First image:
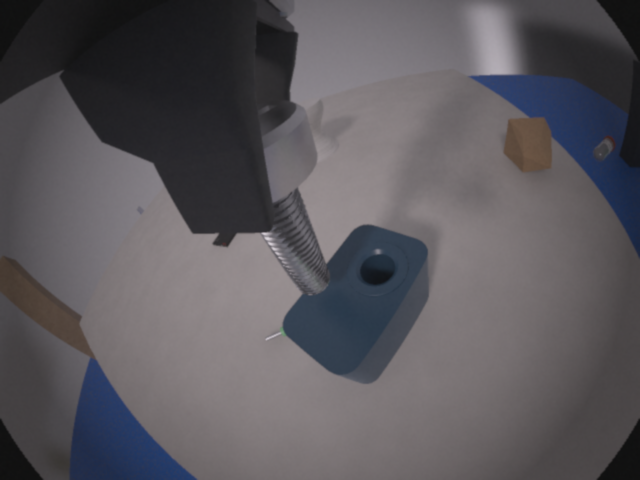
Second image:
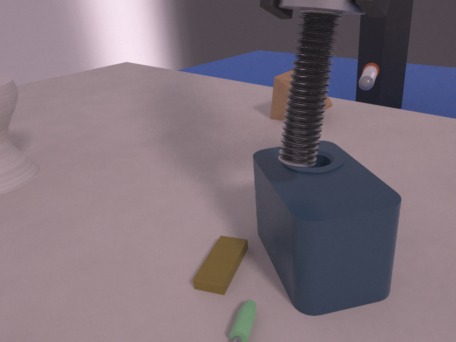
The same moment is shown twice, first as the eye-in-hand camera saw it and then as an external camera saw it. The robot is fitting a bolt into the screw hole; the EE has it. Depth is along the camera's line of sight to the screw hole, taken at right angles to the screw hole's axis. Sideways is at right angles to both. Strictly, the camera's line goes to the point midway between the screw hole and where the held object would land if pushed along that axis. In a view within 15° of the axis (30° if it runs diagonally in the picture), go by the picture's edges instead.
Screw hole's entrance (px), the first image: (376, 266)
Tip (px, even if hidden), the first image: (312, 279)
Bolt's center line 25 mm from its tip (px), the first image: (299, 254)
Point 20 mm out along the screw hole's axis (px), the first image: (368, 245)
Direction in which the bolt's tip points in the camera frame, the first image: [0.21, 0.60, 0.77]
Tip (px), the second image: (296, 161)
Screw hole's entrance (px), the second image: (312, 158)
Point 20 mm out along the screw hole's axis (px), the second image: (312, 126)
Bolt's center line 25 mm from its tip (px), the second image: (304, 113)
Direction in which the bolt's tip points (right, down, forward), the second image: [-0.09, 0.93, 0.35]
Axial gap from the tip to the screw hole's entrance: 0.014 m
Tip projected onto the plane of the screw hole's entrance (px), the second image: (297, 184)
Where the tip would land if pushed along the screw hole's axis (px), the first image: (322, 291)
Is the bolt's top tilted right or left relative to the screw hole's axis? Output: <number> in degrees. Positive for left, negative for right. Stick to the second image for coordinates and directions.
-8.9
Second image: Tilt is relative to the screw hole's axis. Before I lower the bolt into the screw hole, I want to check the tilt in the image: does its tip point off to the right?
No
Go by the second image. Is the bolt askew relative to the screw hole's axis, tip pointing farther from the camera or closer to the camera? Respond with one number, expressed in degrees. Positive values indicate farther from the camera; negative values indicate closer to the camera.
-7.5
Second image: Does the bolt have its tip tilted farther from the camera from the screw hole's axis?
No
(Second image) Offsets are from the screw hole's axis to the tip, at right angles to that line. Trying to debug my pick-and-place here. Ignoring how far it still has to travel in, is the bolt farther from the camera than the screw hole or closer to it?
Closer
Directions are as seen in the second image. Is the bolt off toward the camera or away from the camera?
toward the camera
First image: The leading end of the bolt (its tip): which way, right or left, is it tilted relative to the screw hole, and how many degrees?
Left, 8.2°
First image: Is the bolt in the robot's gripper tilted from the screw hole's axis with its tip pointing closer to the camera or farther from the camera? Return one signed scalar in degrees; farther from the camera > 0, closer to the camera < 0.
8.3
